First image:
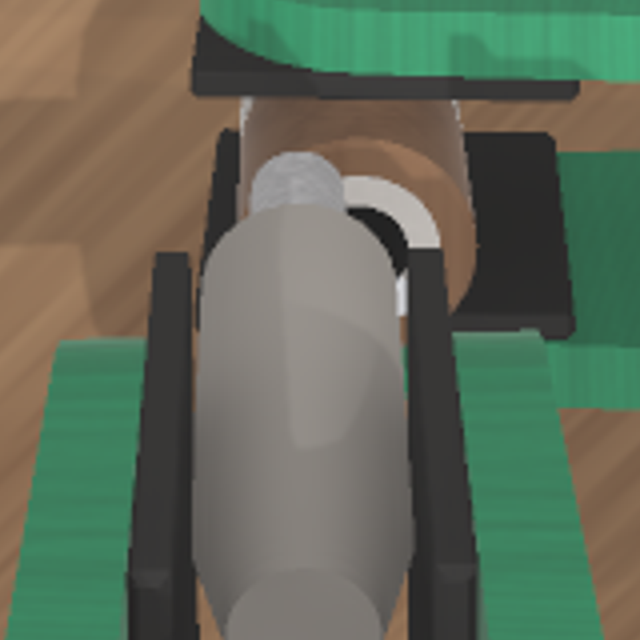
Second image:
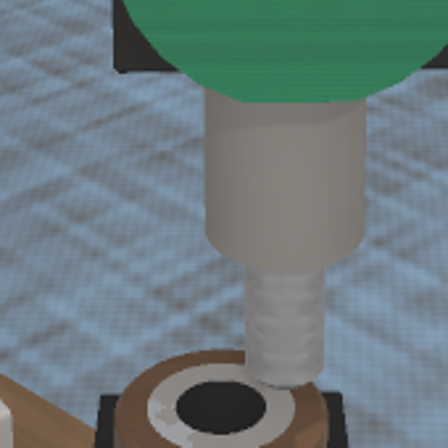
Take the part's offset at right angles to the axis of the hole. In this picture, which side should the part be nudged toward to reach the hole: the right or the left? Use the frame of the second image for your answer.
It should be nudged toward the left.
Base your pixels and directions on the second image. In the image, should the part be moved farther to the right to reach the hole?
No
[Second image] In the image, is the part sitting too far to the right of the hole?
Yes
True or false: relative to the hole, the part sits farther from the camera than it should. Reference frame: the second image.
True
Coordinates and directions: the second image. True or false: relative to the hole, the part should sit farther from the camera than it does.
False
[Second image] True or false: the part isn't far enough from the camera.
False
